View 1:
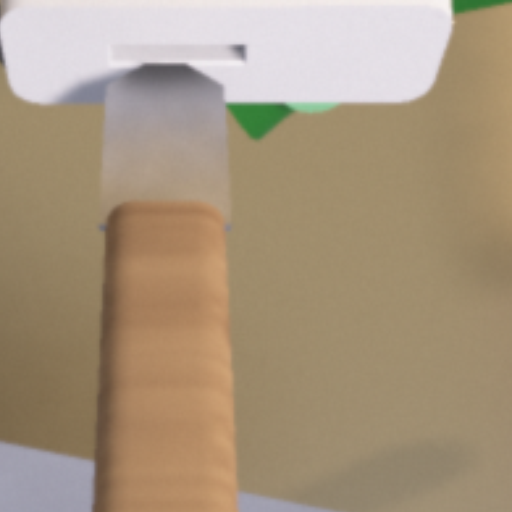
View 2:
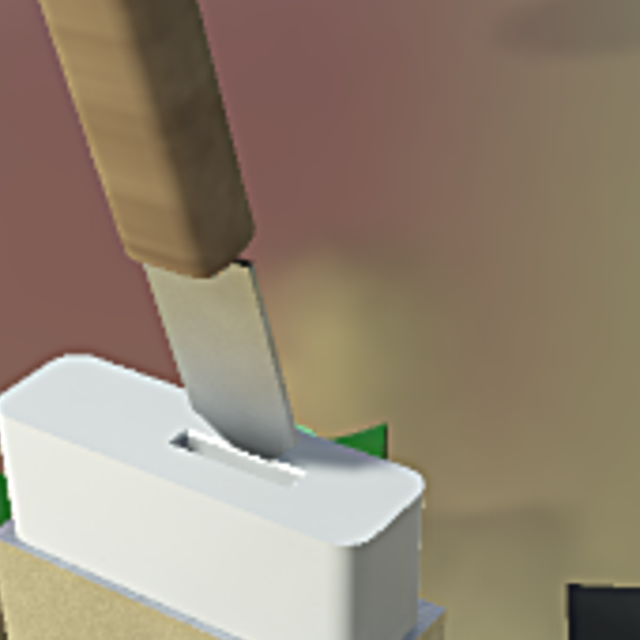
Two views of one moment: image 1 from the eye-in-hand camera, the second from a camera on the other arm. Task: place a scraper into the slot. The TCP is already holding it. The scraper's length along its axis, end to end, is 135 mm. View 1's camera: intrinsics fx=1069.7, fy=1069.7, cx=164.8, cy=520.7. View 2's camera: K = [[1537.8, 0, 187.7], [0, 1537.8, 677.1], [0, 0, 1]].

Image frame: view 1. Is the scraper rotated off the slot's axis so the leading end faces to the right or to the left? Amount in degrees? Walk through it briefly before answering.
Leading end at [165, 64]
50 mm back along its center line: [165, 236]
If it were straight, that would be at [166, 291]
The difference has a component of 0.4 px to the left
At about 5.7 px/mm, that's 0.4 / 5.7 = 0.1 mm
Its rear end leans asin(0.1 / 50) = 0° that way
Answer: 0 degrees

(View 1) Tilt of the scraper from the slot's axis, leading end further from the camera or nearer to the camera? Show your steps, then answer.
If it were straight, the scraper would be seen about 49° from end-on
It's seen about 32° from end-on
Its rear end leans 49 - 32 = 17° nearer to the camera, so its leading end points further from the camera
Answer: further

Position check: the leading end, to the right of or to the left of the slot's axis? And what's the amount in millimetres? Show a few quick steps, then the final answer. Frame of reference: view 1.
Leading end at [165, 64], slot at [177, 55]
Gap along the axis ≈ 0.2 mm
Pushed straight in, it lands at [165, 63]
Its miss has a component of 11.9 px to the left
Scale that way ≈ 5.13 px/mm
Offset = 11.9 / 5.13 = 2.3 mm
Answer: 2.3 mm left
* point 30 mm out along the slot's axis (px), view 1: [178, 188]
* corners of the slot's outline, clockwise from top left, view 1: [110, 47], [243, 46], [242, 63], [111, 64]
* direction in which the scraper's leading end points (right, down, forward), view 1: [0.00, -0.82, 0.57]
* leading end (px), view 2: [253, 454]
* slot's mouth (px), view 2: [236, 457]
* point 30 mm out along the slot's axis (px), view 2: [228, 306]
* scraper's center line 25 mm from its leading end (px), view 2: [223, 354]
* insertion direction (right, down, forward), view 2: [0.06, 0.75, 0.66]
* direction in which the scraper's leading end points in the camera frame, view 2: [0.23, 0.55, 0.80]
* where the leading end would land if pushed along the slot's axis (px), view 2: [253, 455]

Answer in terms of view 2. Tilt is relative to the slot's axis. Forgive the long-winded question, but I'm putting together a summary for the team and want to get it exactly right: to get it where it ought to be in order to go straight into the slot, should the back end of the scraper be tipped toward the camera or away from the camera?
Away

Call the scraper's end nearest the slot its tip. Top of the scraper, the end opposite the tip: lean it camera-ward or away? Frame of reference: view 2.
Away

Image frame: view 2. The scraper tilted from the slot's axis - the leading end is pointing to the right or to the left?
right

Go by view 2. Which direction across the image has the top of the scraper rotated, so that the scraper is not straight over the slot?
Left
